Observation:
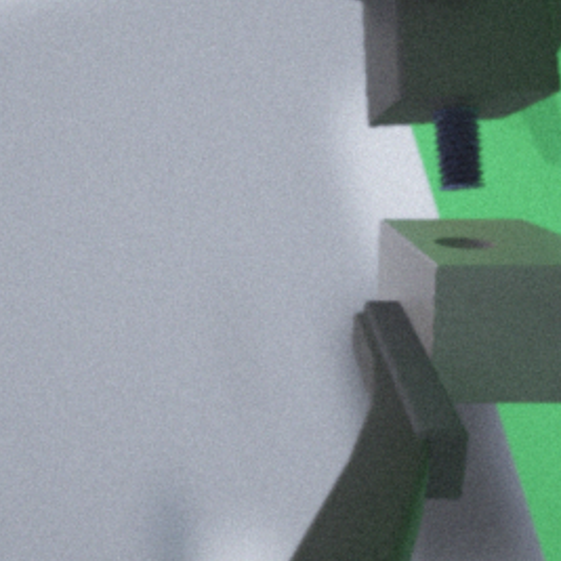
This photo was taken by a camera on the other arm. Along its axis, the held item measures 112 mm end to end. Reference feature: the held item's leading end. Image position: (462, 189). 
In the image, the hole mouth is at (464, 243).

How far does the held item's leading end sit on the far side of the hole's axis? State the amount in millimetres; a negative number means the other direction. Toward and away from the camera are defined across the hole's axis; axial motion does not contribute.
5.0

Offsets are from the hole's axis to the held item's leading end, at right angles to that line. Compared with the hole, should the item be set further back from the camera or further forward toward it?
Further forward

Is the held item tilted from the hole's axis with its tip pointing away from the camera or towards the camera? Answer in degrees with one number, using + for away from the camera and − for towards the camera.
-10.1

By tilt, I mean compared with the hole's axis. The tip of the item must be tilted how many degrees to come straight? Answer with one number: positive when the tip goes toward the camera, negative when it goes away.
-10.1°

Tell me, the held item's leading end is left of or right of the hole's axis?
Left

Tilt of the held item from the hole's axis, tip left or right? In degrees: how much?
7.2° right

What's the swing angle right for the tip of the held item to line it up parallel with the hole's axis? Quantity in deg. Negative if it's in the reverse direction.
-7.2

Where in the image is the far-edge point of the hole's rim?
(464, 237)

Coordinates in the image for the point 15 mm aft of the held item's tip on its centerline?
(454, 100)

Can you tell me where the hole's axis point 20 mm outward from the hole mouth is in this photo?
(470, 117)

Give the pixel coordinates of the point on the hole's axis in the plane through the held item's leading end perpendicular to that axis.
(466, 193)
